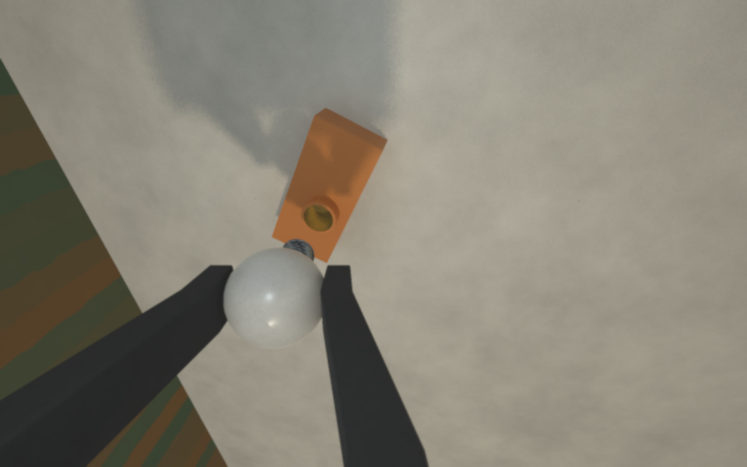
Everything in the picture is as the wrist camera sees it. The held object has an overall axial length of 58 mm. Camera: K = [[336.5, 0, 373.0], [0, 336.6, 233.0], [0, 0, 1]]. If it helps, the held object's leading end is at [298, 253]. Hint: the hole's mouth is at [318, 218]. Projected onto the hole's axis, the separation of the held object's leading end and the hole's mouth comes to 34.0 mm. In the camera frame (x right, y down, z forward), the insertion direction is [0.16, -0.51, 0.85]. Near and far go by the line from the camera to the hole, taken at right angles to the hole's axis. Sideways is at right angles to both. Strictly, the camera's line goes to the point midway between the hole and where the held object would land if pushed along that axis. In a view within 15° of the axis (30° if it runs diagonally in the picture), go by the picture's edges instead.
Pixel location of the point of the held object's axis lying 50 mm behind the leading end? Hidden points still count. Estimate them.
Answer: [269, 313]
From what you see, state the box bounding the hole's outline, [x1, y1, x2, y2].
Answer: [303, 205, 332, 231]
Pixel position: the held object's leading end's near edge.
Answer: [305, 241]
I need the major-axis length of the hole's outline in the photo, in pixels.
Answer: 31 px
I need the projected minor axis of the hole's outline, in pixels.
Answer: 25 px
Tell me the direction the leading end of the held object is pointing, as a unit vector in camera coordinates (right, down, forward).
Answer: [0.00, -0.37, 0.93]
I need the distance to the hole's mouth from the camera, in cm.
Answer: 19.9 cm
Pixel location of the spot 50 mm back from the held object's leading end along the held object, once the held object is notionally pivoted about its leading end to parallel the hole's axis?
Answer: [251, 328]
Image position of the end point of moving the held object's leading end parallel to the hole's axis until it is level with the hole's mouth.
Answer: [318, 221]
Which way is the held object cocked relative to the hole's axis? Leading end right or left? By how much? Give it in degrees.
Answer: left, 3°
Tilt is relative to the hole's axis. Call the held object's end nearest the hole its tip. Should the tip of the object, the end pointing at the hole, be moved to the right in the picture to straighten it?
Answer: Yes
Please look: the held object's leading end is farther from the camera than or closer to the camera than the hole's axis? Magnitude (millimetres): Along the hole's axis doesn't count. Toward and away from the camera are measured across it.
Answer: farther, 1.3 mm
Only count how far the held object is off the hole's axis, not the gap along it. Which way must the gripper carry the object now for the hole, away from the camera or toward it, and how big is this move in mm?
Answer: Toward the camera, 1.3 mm.
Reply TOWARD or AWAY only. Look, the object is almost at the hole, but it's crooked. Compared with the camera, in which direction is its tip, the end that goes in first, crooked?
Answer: AWAY
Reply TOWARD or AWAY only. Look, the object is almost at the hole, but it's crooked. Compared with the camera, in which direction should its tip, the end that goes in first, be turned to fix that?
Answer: TOWARD
